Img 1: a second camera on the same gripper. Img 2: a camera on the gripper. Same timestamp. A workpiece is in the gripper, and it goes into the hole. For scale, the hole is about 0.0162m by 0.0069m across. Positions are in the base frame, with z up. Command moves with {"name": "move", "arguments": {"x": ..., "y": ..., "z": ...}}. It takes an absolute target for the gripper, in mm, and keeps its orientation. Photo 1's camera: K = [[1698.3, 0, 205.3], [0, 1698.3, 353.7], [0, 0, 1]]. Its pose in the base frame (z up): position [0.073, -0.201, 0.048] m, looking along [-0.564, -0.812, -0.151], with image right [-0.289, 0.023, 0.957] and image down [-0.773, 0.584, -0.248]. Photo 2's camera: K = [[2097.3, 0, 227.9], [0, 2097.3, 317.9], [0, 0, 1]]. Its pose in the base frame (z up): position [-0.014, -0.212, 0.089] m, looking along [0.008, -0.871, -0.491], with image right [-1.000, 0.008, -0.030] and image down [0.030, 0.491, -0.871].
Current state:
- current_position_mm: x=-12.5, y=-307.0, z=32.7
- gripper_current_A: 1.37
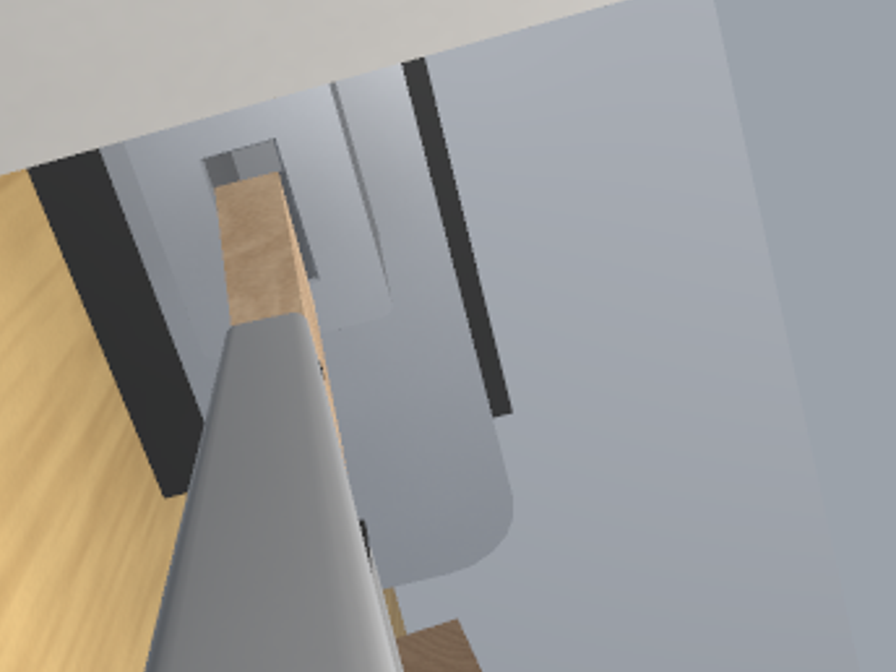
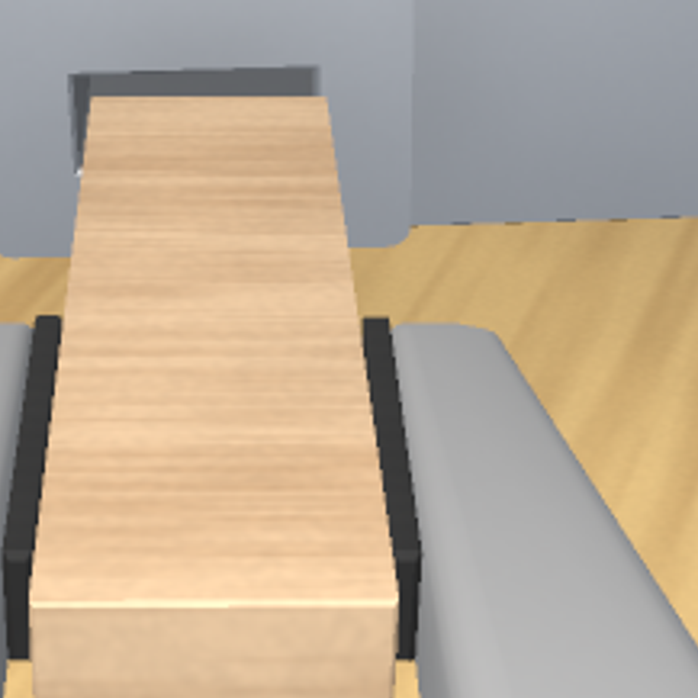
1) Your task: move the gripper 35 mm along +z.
{"name": "move", "arguments": {"x": -12.5, "y": -307.0, "z": 67.7}}

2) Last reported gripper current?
1.37 A
